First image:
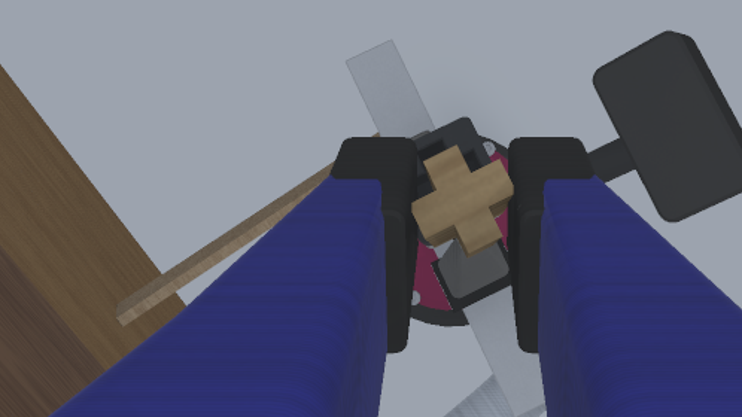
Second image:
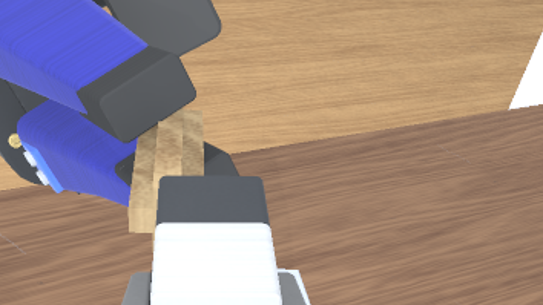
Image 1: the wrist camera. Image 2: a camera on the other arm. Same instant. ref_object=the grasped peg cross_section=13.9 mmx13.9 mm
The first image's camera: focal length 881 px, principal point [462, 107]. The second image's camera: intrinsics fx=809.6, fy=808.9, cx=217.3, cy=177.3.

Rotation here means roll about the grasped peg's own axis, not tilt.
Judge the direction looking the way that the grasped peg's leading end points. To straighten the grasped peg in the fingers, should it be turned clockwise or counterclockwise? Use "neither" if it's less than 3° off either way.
Clockwise
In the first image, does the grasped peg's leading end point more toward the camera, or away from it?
Away
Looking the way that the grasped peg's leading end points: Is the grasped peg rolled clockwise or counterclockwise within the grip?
Counterclockwise
